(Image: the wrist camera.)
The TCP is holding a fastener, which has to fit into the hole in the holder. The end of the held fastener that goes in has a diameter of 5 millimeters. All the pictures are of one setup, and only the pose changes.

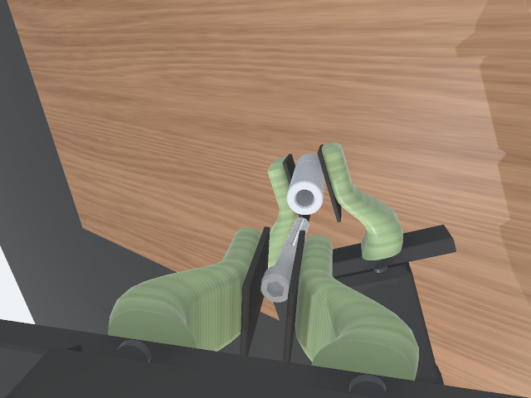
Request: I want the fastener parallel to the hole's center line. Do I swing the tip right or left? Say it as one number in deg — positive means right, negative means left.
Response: -5

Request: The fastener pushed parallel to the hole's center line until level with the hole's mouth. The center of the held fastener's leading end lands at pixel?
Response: (303, 213)

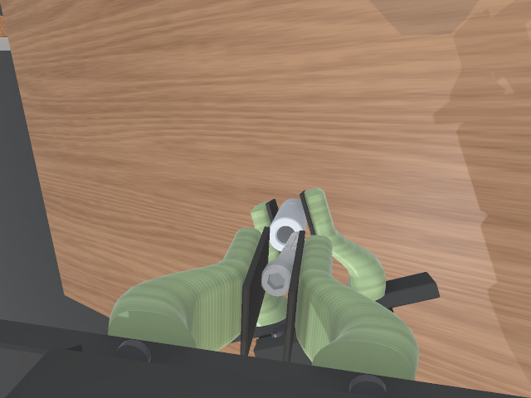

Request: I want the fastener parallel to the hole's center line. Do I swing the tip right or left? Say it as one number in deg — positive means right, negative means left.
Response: -4

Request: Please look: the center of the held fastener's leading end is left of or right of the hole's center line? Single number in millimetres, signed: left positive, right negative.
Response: -4.1

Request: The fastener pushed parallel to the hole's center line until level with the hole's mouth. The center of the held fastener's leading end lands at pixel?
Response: (298, 234)

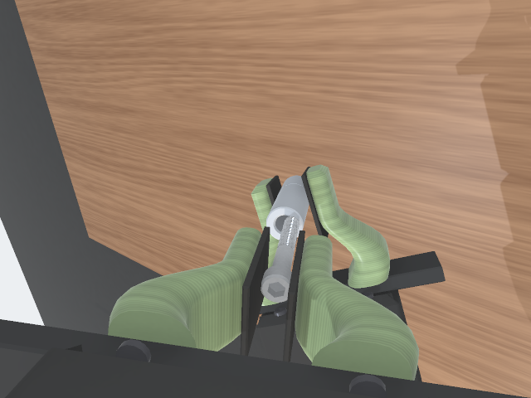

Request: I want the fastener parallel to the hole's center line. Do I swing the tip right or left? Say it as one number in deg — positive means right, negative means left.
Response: 2

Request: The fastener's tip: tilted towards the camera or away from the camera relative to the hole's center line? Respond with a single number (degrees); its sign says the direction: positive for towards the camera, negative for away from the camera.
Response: 1

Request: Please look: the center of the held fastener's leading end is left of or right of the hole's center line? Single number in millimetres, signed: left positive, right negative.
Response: -2.1

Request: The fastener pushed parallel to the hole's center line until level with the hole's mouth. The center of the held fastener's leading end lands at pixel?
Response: (292, 222)
